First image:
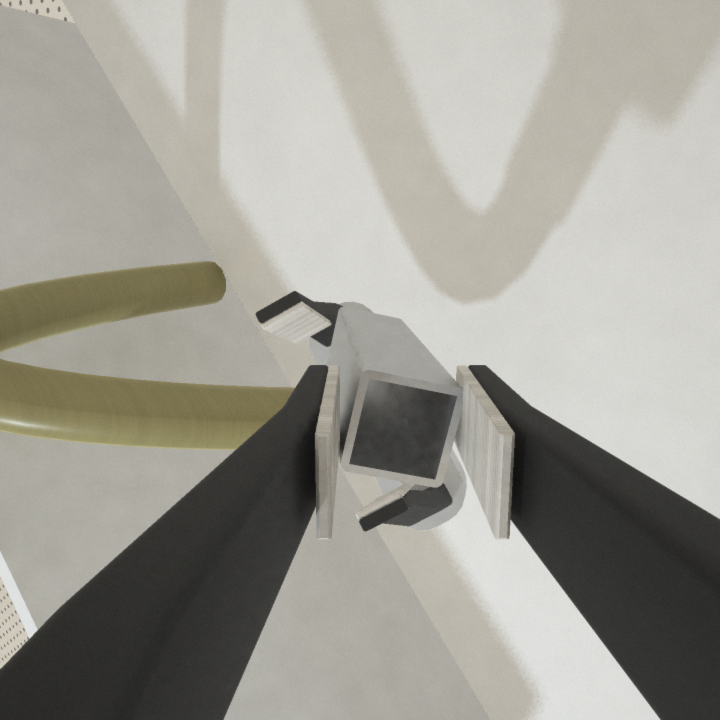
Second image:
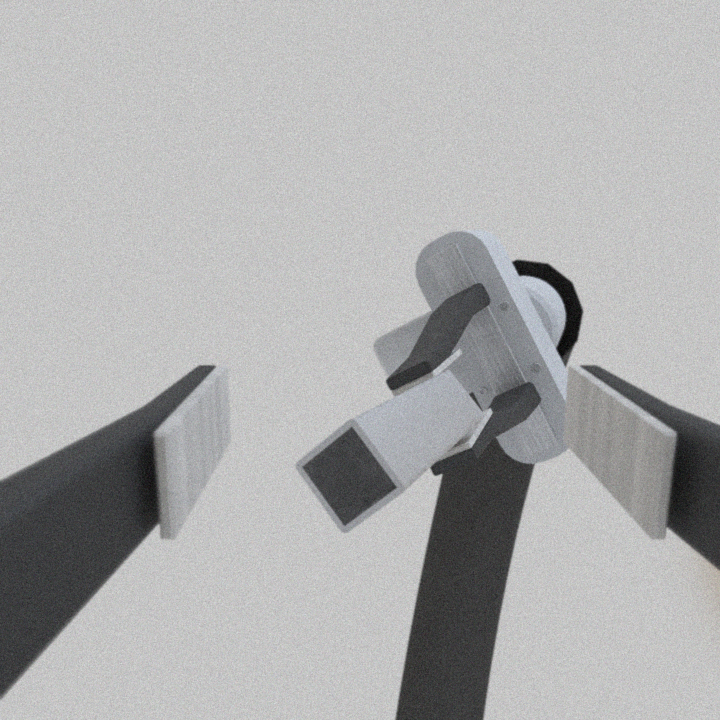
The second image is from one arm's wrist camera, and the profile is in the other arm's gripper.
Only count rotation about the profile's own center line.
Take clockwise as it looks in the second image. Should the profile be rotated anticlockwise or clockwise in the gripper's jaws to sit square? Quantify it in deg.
Clockwise, 13°
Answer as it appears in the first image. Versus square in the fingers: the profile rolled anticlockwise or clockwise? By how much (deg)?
Clockwise, 13°
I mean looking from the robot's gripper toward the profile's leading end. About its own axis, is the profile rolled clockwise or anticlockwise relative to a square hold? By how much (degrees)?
Clockwise, 13°
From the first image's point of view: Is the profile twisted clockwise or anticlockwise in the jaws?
Clockwise
